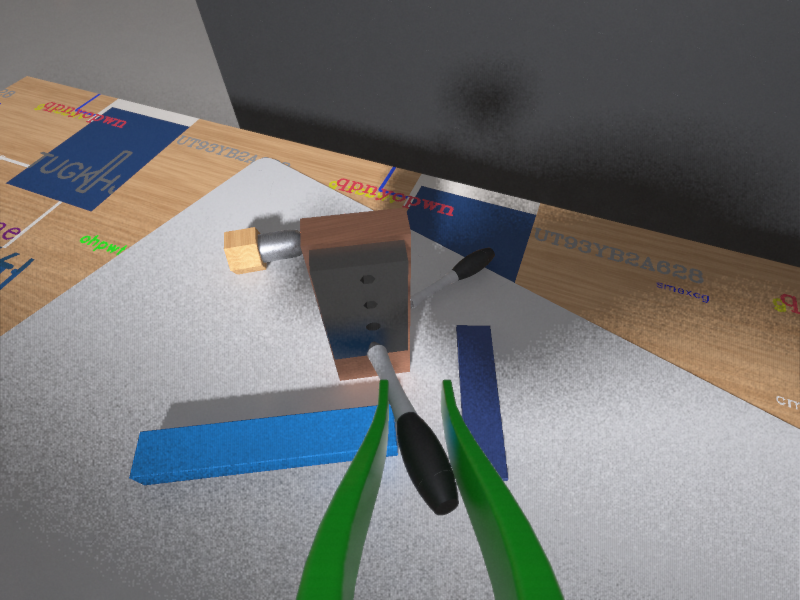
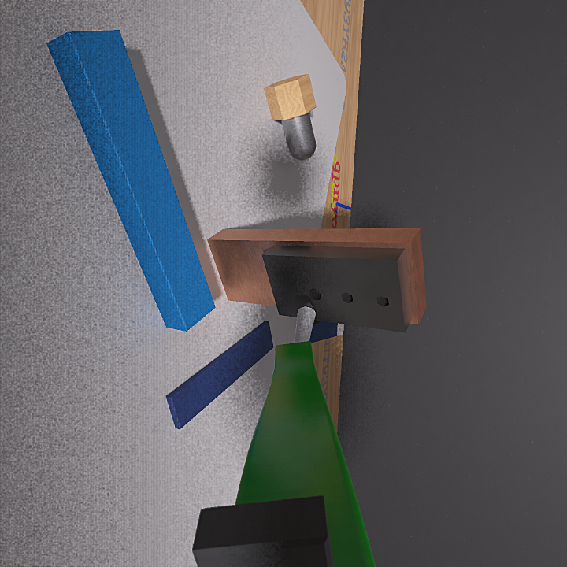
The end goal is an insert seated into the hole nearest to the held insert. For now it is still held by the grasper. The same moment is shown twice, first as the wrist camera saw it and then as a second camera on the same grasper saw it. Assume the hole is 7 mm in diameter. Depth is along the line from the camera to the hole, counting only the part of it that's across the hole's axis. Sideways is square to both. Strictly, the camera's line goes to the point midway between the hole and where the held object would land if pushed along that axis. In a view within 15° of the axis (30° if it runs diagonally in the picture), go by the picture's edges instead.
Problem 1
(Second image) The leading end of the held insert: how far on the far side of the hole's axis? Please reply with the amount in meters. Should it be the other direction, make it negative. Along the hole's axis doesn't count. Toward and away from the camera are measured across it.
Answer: -0.0020
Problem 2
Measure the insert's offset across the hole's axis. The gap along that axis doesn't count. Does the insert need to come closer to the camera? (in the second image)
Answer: No.
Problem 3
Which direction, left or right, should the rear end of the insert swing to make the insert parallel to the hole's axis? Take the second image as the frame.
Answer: Left
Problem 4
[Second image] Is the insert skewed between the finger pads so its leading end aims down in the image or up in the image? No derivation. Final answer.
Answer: Up
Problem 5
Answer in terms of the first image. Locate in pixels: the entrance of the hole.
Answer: (373, 326)
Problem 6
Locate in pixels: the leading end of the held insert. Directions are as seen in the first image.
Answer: (373, 344)
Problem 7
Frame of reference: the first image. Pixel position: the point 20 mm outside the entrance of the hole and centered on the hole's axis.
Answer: (377, 364)
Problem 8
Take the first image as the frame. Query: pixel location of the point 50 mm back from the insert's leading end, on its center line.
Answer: (411, 429)
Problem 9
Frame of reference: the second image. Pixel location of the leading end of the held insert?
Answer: (308, 304)
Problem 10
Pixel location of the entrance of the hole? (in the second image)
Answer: (315, 294)
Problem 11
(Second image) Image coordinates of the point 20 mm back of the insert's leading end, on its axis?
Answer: (302, 335)
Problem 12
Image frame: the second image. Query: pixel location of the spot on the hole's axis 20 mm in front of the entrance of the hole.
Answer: (296, 316)
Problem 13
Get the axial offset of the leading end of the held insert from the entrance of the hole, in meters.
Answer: 0.0106 m
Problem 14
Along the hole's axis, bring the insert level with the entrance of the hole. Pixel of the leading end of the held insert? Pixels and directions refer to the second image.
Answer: (317, 293)
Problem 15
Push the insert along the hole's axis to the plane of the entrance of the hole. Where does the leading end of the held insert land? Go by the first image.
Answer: (370, 324)
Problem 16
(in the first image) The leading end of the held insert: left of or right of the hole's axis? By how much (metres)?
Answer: Left, 0.0010 m
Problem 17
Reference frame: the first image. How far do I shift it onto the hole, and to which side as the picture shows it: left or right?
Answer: 1.0 mm to the right
